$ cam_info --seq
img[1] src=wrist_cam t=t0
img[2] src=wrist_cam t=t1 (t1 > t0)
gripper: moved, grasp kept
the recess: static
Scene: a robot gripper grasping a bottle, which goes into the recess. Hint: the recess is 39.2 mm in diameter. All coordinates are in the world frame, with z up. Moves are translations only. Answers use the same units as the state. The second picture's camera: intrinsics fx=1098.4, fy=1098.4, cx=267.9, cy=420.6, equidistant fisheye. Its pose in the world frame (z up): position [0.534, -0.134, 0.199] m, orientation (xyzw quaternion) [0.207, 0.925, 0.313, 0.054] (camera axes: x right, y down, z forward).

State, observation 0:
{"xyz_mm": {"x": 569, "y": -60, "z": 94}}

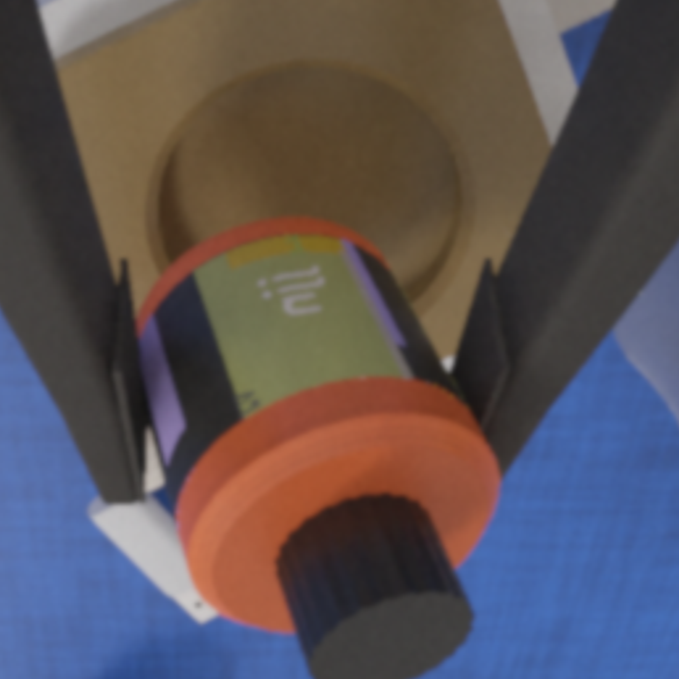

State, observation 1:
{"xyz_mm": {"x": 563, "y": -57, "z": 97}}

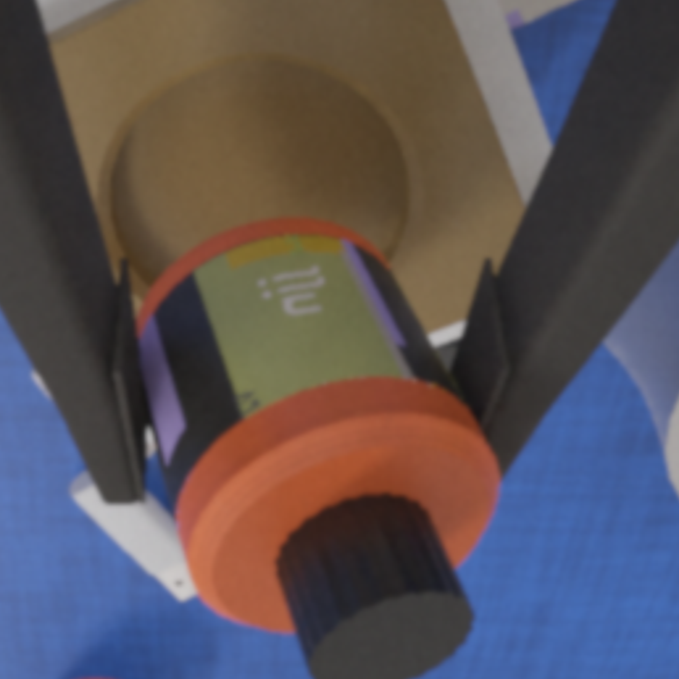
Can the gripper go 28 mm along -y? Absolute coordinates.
{"x": 563, "y": -85, "z": 97}
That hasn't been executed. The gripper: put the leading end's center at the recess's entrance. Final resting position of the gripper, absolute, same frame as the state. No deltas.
{"x": 560, "y": -64, "z": 83}
